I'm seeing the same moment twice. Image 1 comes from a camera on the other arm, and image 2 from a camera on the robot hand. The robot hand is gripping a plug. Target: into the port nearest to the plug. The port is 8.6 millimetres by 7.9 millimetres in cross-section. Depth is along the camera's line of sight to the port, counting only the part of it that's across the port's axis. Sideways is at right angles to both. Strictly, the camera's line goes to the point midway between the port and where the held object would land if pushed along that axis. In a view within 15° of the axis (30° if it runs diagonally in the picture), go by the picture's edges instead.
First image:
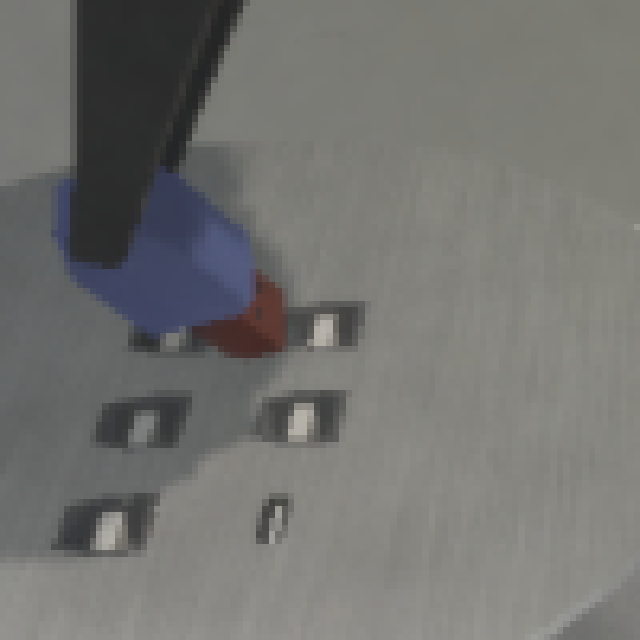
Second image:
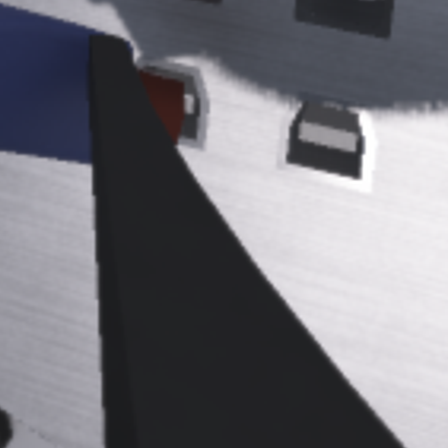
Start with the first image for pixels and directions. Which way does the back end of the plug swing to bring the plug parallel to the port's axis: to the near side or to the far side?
far side
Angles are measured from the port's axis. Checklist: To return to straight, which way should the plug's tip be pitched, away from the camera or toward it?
The tip should be pitched 24° toward the camera.
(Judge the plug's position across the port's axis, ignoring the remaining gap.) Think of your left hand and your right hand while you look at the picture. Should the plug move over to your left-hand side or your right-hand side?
It should move over to the right-hand side.
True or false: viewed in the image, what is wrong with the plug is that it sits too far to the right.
False
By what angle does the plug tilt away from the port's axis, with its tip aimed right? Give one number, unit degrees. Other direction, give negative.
25
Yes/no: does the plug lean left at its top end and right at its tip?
yes
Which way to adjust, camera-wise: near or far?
Near.
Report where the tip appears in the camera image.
[256, 329]
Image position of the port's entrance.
[299, 417]
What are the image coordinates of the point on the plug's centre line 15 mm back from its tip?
[186, 275]
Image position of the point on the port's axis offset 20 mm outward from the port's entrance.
[278, 278]
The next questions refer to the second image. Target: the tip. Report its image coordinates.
[158, 107]
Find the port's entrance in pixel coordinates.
[165, 100]
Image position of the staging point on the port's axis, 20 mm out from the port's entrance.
[118, 165]
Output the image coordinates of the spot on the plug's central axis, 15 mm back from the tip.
[68, 88]
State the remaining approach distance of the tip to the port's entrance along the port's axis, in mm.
11.7 mm
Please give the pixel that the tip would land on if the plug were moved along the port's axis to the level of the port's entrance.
[182, 73]
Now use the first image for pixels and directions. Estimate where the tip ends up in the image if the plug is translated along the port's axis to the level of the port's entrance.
[269, 409]
